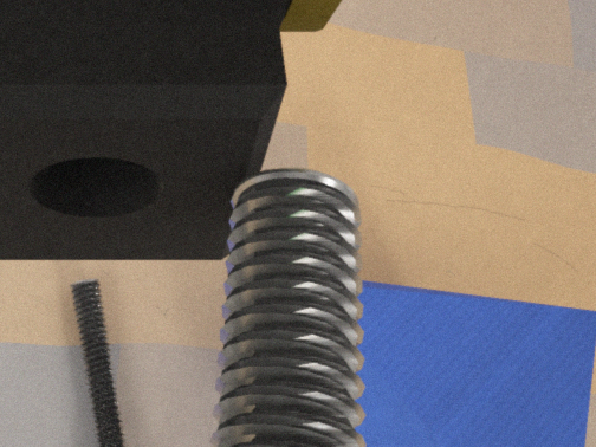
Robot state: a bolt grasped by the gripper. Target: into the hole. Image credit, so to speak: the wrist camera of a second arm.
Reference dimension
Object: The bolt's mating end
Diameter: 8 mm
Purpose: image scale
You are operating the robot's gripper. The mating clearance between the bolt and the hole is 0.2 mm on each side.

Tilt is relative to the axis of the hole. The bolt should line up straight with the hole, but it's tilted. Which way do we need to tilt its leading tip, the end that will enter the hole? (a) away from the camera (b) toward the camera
b
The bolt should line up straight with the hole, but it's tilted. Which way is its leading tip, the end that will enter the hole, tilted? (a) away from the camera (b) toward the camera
a
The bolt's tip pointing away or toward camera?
away
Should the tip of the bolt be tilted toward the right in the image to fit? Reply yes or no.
no
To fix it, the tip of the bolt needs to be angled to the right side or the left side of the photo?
It needs to be angled to the left side.
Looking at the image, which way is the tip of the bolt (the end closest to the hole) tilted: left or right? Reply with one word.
right
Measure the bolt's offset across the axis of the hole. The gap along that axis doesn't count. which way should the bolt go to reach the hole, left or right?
left
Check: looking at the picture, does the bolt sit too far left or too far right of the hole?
Too far right
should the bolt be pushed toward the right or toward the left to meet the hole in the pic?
toward the left
